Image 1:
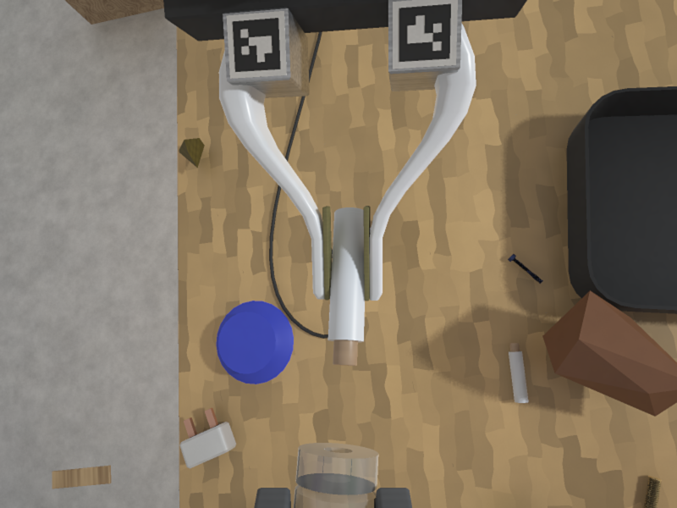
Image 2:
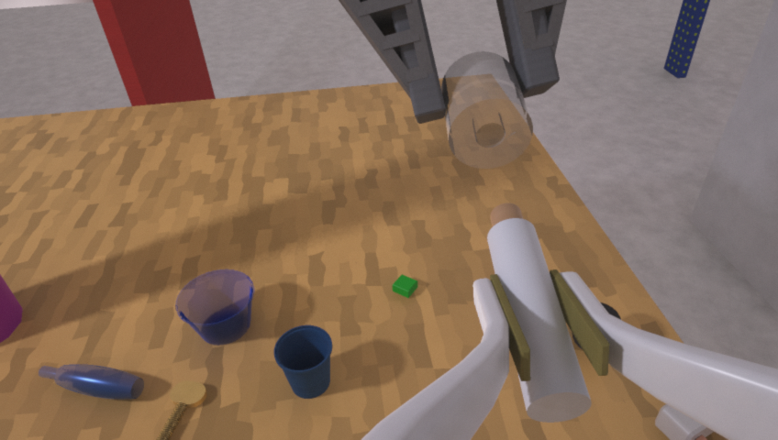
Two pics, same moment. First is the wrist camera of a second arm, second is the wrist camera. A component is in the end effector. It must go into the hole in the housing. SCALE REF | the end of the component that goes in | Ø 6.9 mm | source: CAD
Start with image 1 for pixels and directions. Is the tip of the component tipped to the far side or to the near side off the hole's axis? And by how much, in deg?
Near side, 1°

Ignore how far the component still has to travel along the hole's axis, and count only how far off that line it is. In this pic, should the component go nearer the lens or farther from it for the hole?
Nearer
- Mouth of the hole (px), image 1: [338, 450]
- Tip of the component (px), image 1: [344, 365]
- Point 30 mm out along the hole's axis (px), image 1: [346, 332]
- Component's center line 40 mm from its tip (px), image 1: [350, 231]
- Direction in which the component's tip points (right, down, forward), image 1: [-0.05, 0.97, -0.26]
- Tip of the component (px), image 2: [505, 213]
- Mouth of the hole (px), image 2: [490, 135]
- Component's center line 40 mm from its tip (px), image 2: [549, 375]
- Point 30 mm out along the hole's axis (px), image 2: [511, 220]
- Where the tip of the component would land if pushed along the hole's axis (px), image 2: [491, 156]
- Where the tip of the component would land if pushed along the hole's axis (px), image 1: [339, 445]

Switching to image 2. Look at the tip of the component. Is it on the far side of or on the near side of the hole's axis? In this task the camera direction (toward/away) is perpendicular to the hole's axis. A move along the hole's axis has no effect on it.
Far side

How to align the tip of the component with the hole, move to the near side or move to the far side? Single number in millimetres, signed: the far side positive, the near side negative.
-6.4
